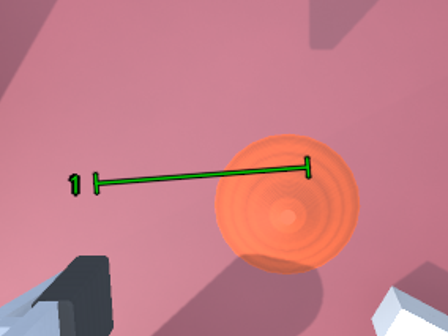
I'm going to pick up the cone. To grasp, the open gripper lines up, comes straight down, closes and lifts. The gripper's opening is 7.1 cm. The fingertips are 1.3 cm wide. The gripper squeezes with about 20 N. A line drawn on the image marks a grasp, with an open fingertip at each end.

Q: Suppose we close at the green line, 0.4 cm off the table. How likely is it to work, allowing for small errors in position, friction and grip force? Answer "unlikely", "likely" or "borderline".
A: unlikely
